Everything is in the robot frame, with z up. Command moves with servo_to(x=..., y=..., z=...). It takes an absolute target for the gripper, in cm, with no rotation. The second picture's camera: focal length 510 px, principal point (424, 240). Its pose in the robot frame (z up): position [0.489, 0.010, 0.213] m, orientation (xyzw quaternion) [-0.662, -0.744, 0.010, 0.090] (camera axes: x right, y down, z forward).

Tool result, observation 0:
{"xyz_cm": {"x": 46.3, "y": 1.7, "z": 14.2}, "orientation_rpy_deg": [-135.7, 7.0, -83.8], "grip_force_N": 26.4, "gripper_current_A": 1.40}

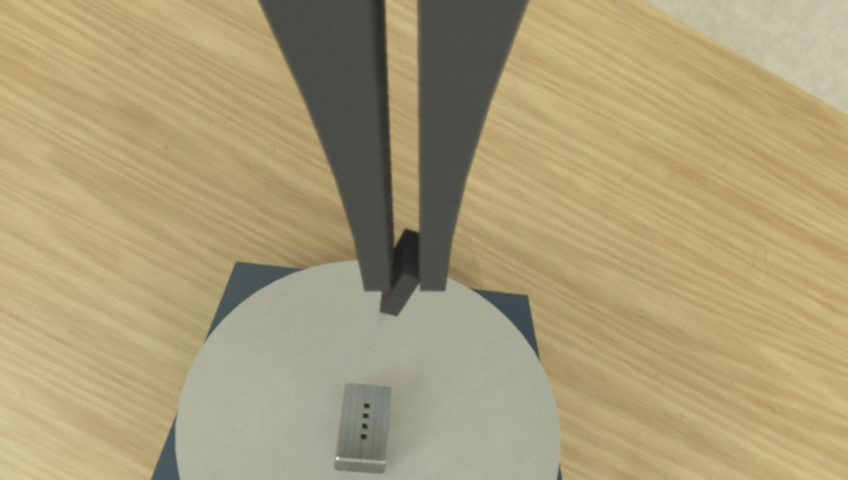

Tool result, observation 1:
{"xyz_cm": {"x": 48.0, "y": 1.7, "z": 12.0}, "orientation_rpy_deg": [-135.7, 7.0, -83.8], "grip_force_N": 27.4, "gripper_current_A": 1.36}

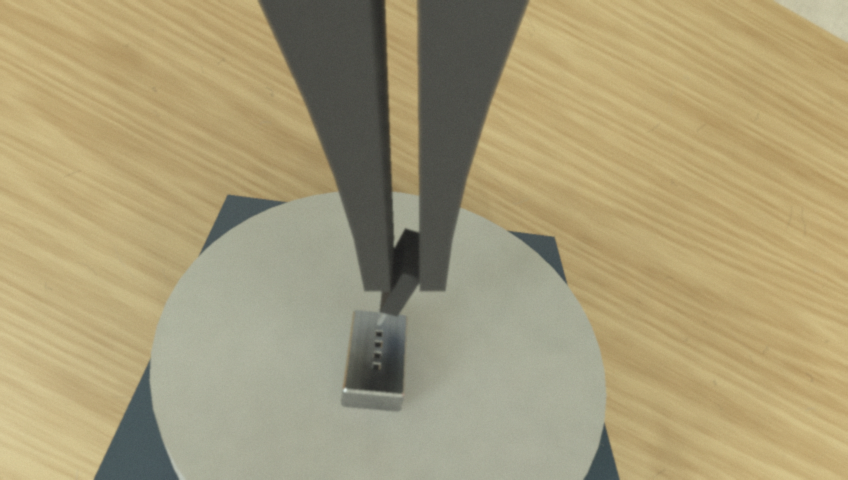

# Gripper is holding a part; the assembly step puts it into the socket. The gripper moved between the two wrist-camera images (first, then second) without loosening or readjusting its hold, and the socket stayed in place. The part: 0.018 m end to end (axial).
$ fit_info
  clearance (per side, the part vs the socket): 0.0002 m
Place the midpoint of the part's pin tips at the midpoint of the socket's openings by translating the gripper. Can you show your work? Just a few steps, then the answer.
Now at {"x": 48.0, "y": 1.7, "z": 12.0}
Move by {"x": 0.8, "y": 0.0, "z": 0.2}
x: 48.0 + 0.8 = 48.8
y: 1.7 + 0.0 = 1.7
z: 12.0 + 0.2 = 12.2
Final answer: servo_to(x=48.8, y=1.7, z=12.2)
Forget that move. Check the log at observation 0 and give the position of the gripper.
{"x": 46.3, "y": 1.7, "z": 14.2}
